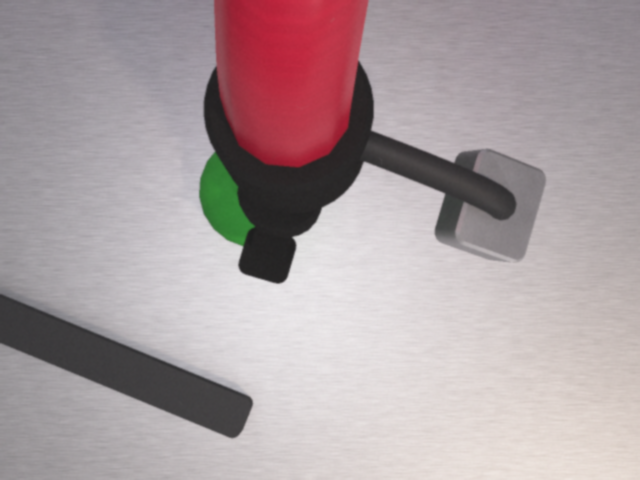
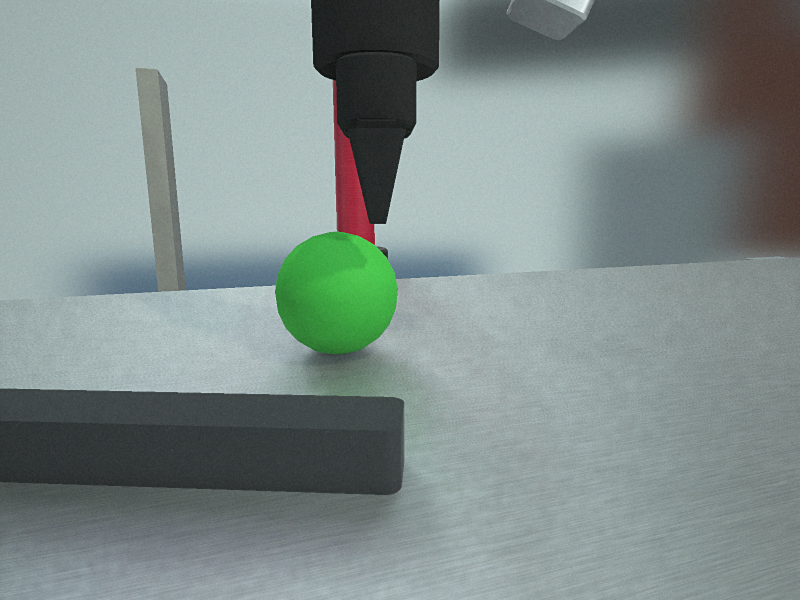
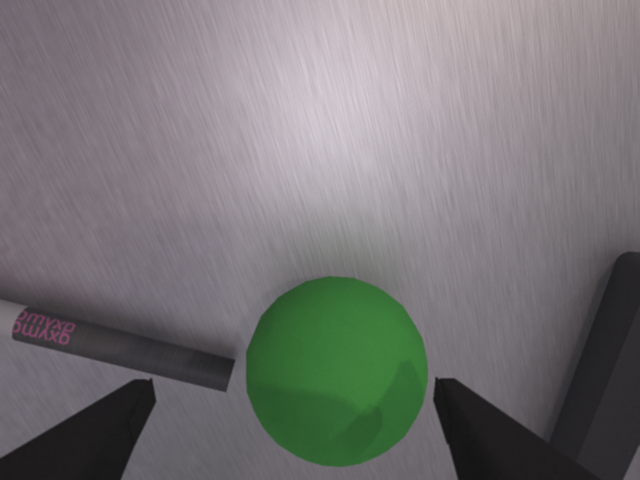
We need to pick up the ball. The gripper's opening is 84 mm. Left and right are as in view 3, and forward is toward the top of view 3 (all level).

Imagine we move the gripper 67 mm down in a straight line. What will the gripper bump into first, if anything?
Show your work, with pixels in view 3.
Path of the gripper's tip: (293, 389) to (303, 285)
Height above the table: 80 mm to 13 mm
After 34 mm, a finger hits the ball at (412, 335).
Answer: The ball
